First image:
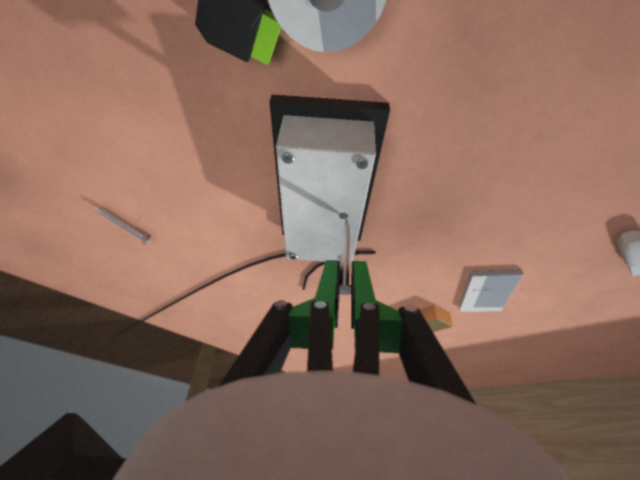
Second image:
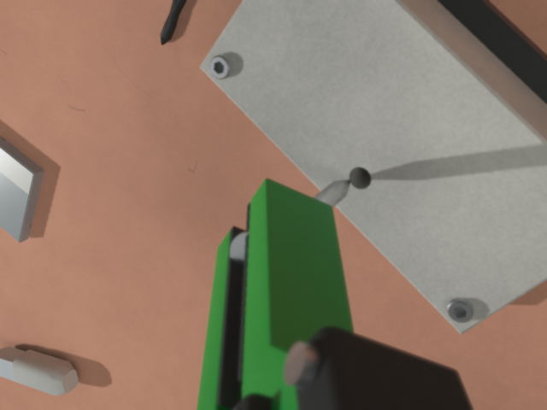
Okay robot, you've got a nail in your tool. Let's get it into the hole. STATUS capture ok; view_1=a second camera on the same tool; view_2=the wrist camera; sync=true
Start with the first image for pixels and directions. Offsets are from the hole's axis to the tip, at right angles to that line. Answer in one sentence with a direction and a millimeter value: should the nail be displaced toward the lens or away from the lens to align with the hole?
It should be displaced 1 mm toward the lens.
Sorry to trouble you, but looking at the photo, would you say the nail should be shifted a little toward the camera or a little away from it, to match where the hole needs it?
toward
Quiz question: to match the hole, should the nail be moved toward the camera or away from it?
Toward it
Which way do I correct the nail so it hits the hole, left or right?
left
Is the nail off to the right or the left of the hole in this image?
The right
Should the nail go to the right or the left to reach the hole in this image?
The left
